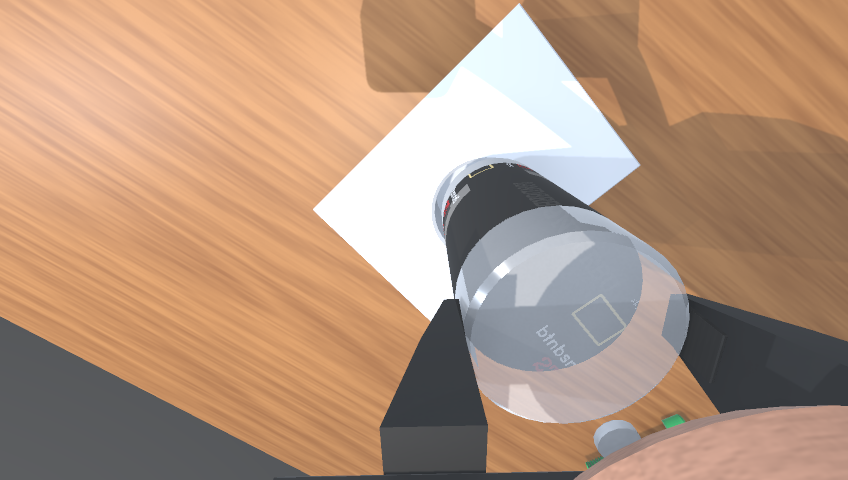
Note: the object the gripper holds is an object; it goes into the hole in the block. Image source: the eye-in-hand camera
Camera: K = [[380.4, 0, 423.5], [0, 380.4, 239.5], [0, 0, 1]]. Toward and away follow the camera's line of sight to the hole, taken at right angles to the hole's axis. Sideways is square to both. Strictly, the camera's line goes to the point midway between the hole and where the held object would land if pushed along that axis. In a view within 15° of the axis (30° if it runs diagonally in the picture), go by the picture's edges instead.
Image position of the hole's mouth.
(485, 212)
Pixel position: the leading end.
(494, 211)
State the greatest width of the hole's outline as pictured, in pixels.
103 px
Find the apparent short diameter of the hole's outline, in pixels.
96 px
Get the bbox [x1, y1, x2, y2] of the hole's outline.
[434, 161, 536, 258]
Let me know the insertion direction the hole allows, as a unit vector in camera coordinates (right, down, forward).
[0.04, -0.35, 0.94]
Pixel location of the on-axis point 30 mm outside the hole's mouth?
(491, 228)
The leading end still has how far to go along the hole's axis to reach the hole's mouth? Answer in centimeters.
1.25 cm
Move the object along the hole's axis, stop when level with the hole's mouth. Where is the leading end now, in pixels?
(491, 205)
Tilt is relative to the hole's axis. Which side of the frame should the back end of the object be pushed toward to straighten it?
Left
